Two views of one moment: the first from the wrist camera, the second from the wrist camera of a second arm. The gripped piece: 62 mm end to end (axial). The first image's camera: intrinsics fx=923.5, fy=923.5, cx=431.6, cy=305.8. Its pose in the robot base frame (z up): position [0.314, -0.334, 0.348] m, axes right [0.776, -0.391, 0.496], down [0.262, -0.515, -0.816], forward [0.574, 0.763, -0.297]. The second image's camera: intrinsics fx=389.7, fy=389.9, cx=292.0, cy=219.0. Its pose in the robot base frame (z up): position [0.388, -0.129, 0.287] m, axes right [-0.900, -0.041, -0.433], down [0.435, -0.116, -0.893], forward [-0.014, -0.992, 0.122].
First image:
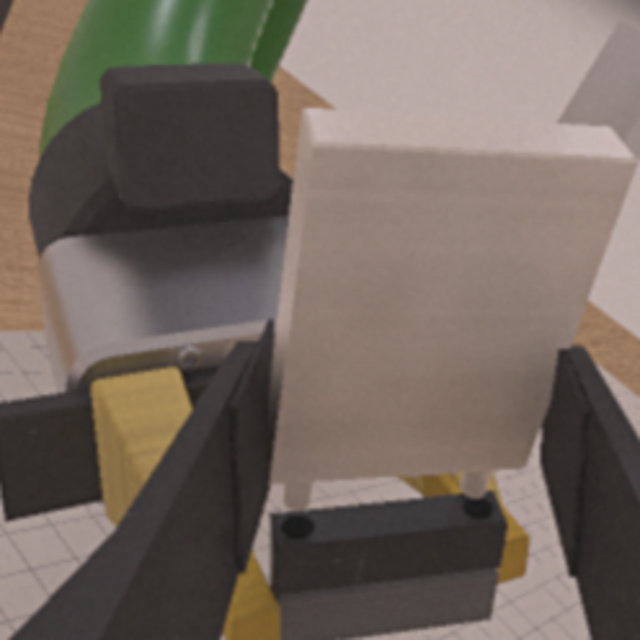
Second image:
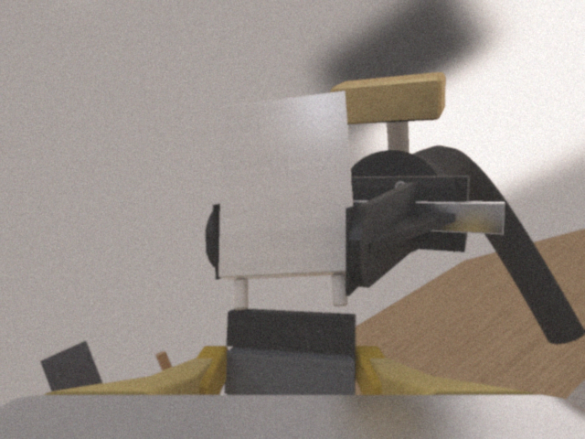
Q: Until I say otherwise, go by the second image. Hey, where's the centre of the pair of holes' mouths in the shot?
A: (291, 312)
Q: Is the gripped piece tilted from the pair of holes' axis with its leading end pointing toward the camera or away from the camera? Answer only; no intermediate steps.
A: toward
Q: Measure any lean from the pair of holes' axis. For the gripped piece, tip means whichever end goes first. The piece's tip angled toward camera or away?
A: toward
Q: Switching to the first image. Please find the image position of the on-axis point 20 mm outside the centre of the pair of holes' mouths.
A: (399, 413)
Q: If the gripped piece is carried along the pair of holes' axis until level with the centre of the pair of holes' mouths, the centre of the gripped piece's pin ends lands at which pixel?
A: (386, 502)
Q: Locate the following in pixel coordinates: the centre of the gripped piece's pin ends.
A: (387, 496)
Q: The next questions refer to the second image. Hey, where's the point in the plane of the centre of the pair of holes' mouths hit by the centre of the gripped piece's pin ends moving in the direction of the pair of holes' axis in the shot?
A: (289, 313)
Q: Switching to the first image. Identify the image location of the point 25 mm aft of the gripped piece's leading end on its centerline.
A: (416, 376)
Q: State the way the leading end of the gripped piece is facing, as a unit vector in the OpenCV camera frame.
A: [-0.19, 0.78, 0.60]
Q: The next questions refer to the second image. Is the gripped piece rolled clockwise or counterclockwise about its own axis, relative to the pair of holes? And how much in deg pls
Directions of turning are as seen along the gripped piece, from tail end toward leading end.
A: 1° counterclockwise
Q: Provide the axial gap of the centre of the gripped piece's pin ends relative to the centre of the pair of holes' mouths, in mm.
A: 1.4
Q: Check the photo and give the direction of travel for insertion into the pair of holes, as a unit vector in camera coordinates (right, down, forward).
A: [-0.02, 0.99, -0.12]
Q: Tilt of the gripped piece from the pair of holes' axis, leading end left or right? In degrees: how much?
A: 3° right
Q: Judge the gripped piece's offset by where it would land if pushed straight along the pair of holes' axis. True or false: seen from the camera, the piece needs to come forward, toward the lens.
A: False
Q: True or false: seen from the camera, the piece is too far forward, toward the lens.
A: True
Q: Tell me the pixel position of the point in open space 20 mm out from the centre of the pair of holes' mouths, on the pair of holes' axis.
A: (293, 241)
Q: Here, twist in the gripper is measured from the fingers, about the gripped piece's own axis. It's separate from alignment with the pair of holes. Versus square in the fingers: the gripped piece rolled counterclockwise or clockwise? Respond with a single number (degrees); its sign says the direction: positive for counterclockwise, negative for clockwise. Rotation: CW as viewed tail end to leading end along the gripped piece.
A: 14
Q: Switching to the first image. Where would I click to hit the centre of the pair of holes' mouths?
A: (390, 517)
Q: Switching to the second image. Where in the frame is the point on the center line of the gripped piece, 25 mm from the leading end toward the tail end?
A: (287, 220)
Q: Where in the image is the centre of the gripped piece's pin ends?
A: (289, 308)
